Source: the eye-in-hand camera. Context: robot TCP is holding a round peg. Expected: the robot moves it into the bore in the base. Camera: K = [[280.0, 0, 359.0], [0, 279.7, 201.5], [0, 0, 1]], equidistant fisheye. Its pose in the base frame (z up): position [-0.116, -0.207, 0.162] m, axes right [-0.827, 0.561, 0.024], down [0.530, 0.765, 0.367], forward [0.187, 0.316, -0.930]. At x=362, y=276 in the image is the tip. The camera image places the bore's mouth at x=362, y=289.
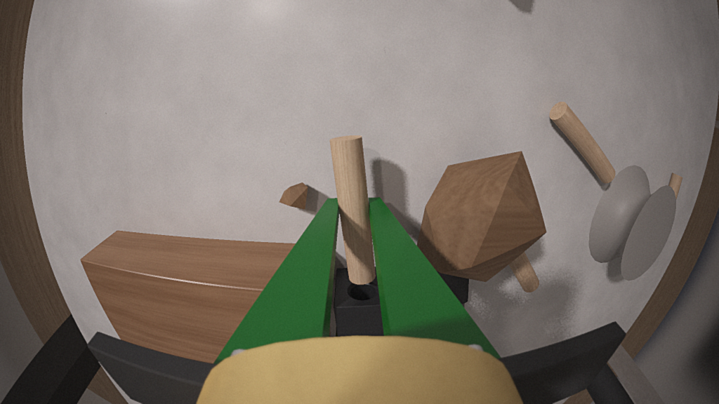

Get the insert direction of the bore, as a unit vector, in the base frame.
[0.52, 0.85, 0.00]
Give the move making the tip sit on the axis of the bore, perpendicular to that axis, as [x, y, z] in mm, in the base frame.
[0.0, 0.0, -0.1]
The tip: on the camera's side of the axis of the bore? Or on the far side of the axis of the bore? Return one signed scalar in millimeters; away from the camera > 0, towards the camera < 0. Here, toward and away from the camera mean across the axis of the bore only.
0
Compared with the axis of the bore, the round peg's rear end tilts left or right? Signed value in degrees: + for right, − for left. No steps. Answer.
-3
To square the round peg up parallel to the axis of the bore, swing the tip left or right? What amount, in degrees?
left, 3 degrees
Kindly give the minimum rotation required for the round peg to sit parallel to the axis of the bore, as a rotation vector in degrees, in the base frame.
[0, 0, -3]
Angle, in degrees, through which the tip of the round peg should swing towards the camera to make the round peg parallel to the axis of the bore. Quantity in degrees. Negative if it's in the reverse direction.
0
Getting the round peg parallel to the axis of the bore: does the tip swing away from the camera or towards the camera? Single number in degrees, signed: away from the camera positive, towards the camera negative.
0
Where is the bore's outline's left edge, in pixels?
x=349, y=290
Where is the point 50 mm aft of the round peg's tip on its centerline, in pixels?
x=352, y=197
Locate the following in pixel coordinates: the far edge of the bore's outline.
x=362, y=282
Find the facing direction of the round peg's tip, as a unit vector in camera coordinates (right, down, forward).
[0.10, 0.93, 0.36]
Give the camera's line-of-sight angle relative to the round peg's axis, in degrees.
53 degrees
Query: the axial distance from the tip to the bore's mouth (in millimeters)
11 mm
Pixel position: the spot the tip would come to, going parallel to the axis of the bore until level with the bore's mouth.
x=363, y=290
